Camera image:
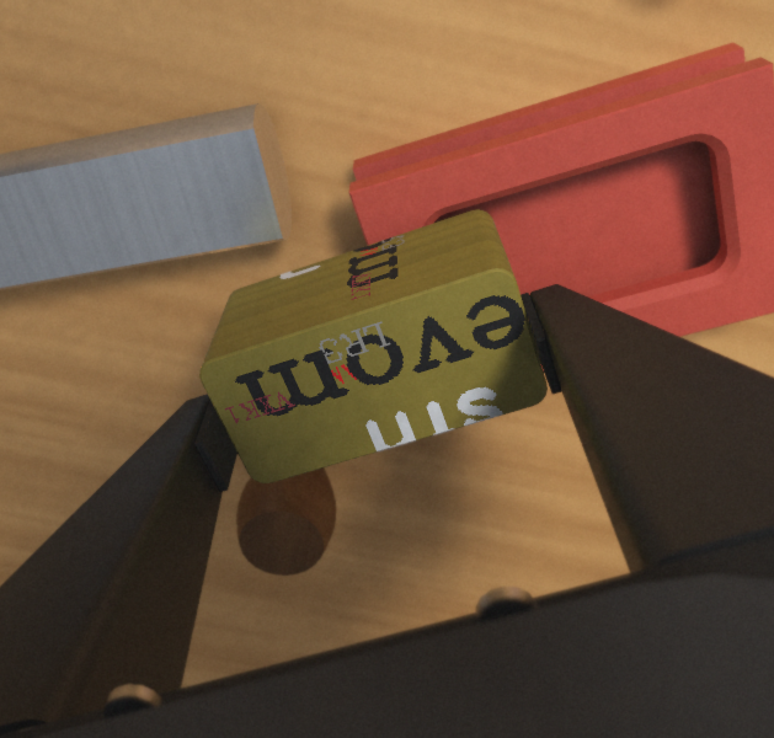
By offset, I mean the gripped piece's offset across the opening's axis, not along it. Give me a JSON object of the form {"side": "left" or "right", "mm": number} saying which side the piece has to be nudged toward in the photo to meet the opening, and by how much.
{"side": "right", "mm": 43}

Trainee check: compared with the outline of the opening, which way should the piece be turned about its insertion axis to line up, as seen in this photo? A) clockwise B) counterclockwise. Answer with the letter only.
A

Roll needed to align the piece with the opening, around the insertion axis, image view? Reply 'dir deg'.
cw 1.6

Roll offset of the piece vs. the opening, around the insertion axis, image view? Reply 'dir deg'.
ccw 1.6

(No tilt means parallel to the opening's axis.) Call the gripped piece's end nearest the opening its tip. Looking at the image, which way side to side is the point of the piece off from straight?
Left

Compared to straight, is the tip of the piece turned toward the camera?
No

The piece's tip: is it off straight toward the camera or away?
Away, by 2.2°.

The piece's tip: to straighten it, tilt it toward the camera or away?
Toward, by 2.2°.
